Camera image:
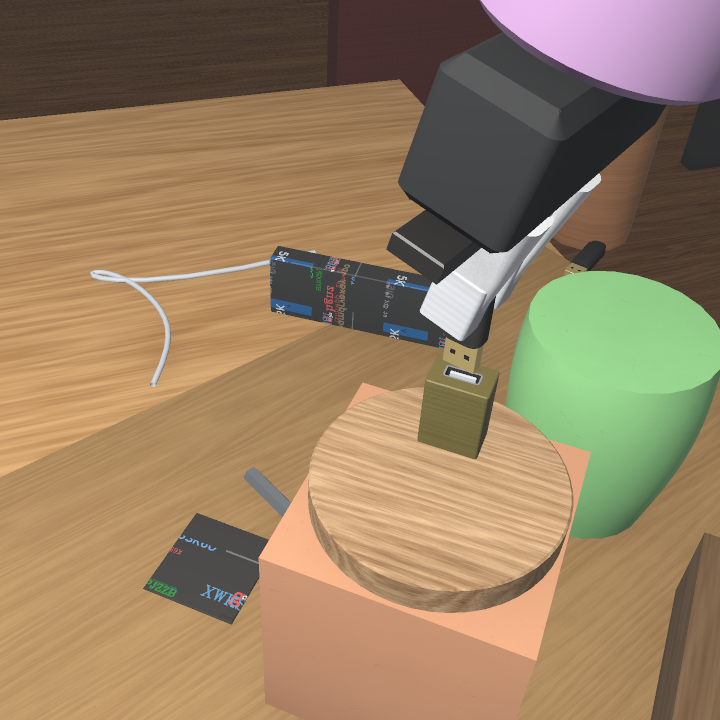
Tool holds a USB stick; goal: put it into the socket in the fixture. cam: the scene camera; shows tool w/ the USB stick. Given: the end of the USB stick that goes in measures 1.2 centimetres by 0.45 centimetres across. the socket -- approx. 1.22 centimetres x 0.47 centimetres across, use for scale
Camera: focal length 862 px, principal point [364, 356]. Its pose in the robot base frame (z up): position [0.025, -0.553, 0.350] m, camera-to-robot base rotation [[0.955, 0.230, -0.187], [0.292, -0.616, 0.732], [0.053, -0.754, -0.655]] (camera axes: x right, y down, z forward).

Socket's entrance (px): [462, 375]
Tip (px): [460, 363]
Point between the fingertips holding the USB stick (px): [465, 303]
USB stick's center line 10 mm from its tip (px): [464, 341]
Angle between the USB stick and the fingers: 14°
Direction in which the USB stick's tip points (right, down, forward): [-0.05, 0.76, 0.65]
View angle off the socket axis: 49°
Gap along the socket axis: 13.9 mm
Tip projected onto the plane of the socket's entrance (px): [455, 394]
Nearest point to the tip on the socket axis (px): [468, 345]
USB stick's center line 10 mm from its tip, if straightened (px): [464, 341]
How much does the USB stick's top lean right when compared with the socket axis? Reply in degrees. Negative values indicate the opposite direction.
0
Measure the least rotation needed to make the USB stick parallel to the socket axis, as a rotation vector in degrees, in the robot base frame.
[0, 0, 0]
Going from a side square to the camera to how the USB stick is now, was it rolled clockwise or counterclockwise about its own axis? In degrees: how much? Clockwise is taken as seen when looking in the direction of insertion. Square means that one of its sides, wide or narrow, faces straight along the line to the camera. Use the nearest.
Clockwise, 25°
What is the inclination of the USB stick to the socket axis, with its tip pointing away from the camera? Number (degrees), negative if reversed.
0
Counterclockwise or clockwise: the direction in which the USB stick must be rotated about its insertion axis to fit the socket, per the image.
counterclockwise
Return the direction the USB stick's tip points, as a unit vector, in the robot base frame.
[0.00, 0.00, -1.00]
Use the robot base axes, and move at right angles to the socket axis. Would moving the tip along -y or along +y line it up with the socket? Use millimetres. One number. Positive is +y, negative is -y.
10.5
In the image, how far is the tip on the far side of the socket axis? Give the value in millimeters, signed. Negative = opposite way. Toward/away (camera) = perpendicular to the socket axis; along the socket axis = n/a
-10.4
